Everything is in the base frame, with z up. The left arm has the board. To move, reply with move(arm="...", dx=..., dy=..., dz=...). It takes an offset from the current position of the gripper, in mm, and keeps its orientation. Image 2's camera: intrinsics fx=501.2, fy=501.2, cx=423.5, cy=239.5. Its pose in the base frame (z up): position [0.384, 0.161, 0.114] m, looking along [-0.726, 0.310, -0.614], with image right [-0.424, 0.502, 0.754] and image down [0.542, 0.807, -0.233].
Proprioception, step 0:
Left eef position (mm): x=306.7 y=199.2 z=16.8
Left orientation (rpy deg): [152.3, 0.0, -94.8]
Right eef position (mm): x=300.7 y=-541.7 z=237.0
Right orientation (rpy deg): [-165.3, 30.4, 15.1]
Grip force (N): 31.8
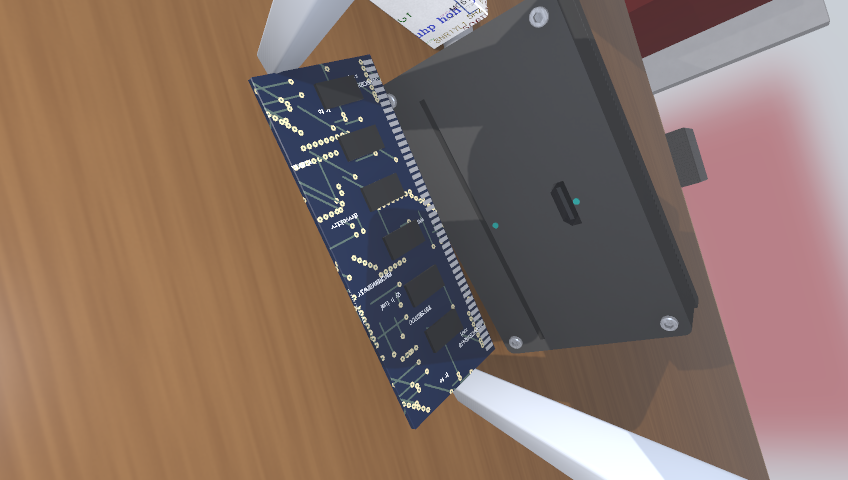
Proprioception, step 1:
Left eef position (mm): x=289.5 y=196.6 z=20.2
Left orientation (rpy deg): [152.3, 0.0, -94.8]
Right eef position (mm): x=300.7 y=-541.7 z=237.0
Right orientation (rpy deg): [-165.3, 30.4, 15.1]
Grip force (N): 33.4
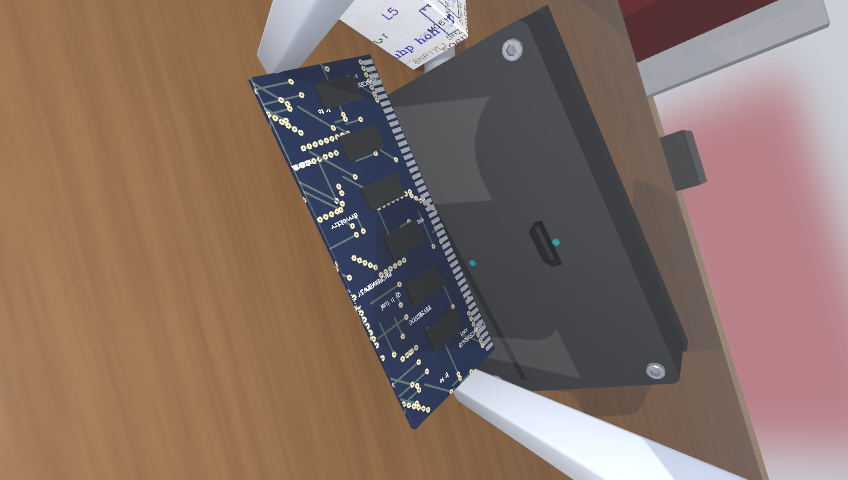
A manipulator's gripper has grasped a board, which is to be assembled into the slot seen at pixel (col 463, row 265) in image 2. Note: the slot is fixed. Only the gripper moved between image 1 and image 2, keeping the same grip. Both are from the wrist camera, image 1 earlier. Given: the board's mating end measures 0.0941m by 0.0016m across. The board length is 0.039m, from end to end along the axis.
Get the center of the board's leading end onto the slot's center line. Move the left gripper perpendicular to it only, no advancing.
move(arm="left", dx=1.9, dy=22.3, dz=-5.0)
